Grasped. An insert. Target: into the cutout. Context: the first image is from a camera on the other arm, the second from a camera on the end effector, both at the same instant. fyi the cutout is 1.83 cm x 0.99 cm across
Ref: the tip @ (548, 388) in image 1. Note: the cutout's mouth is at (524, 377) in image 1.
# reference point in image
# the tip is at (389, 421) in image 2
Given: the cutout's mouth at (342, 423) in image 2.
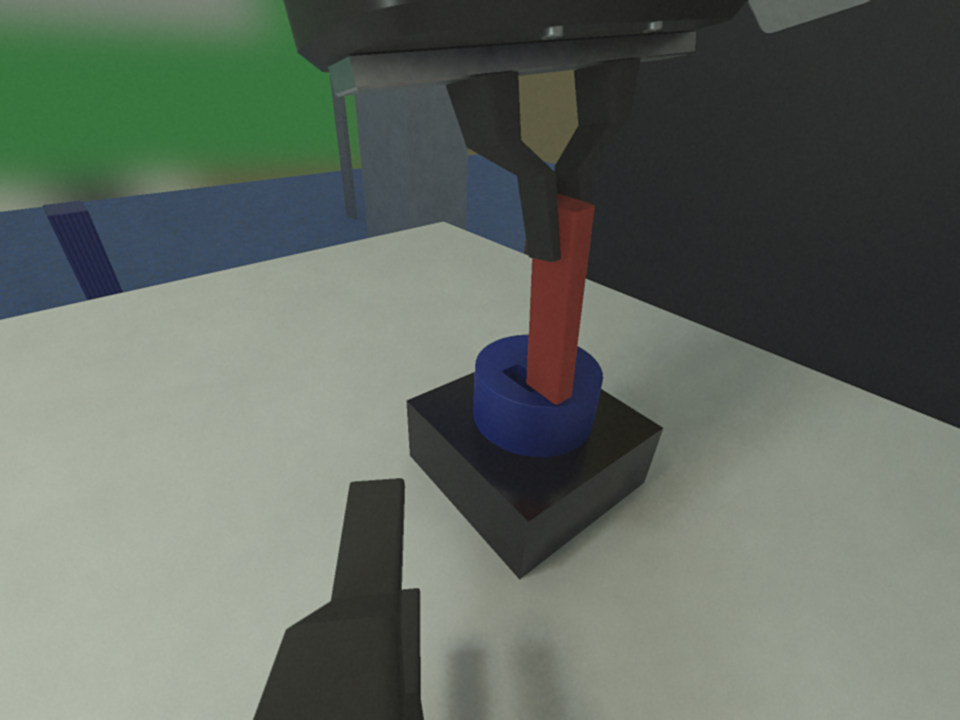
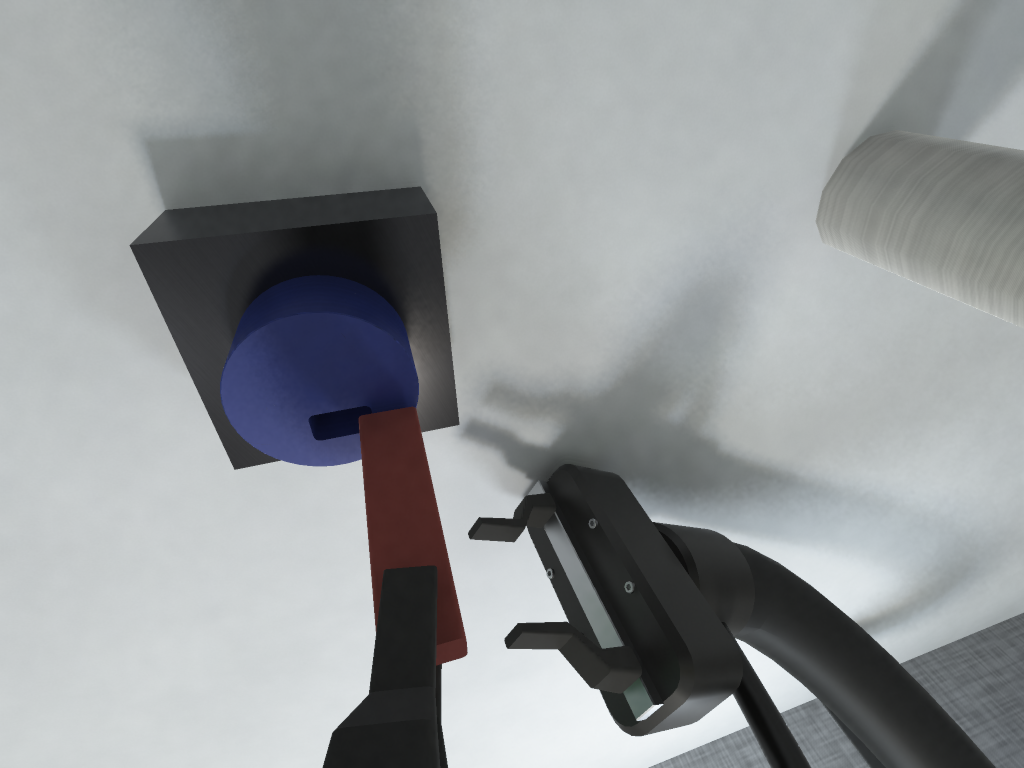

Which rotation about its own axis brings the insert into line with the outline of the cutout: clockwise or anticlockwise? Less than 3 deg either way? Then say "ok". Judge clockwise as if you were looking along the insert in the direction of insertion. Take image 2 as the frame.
ok
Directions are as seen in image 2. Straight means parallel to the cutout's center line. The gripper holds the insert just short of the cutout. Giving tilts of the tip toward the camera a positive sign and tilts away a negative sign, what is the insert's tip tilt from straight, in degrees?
+5°
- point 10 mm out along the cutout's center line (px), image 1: (526, 357)
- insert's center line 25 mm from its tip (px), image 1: (553, 334)
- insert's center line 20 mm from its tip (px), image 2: (396, 469)
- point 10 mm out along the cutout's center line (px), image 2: (343, 444)
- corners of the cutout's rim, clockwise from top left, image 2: (306, 416), (370, 404), (376, 429), (315, 441)
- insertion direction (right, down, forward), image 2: [-0.28, -0.54, 0.79]
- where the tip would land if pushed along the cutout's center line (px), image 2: (388, 415)
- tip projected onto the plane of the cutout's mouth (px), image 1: (547, 395)
